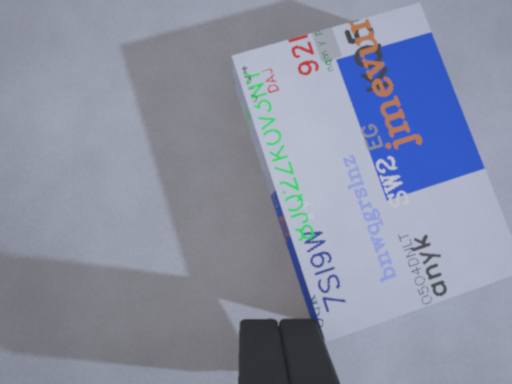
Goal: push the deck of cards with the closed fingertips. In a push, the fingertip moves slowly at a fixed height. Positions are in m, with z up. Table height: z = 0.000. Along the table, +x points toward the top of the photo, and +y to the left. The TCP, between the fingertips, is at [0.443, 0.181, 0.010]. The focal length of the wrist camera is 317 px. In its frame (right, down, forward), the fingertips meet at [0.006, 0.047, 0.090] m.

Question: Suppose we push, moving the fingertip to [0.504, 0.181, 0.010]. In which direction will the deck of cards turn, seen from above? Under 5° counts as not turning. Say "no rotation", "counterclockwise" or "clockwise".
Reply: clockwise
